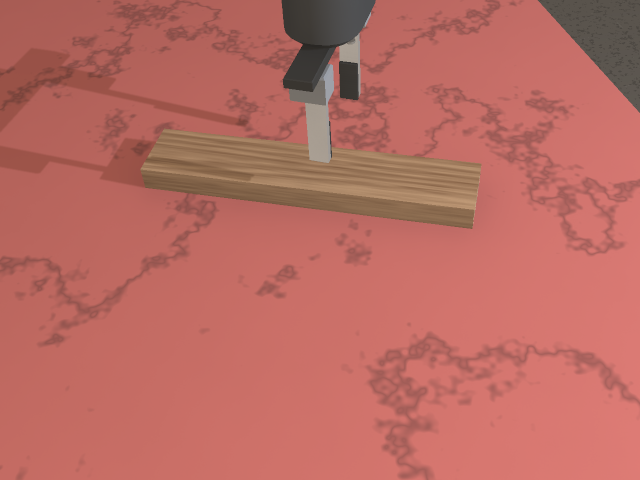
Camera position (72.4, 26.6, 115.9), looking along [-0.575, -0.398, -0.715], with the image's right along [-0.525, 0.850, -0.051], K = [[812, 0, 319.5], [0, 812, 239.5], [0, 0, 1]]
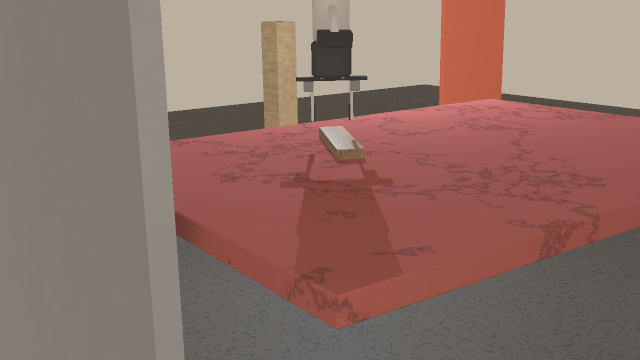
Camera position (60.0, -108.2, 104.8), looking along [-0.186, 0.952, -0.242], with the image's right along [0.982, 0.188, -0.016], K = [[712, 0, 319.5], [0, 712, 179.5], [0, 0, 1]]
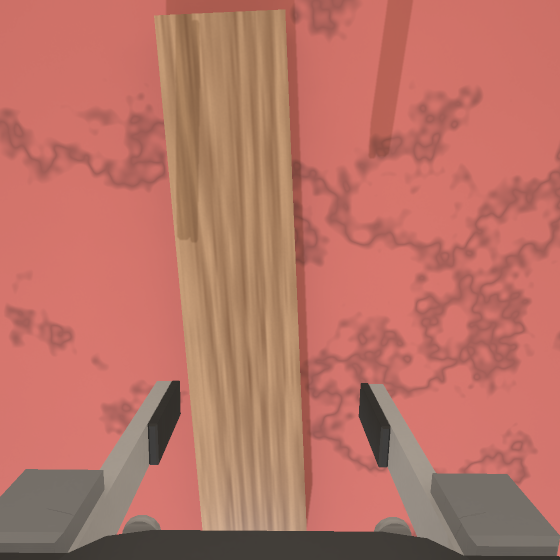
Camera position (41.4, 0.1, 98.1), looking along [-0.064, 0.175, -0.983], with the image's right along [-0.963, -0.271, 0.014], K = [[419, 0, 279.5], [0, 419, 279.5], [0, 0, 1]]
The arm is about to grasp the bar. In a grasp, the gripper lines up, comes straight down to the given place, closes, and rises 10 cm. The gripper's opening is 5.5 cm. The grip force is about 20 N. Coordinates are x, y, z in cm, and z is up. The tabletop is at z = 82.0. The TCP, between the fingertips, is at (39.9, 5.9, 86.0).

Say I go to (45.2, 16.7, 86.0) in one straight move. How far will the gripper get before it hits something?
All the way
